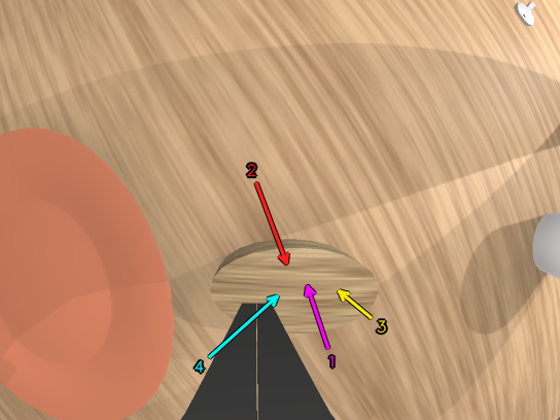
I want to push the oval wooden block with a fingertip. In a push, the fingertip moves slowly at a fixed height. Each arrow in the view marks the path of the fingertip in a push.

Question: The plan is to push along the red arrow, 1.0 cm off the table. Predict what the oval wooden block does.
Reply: It slides along with almost no turn.

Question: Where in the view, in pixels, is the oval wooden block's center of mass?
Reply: [293, 284]

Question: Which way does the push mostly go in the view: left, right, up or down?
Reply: down
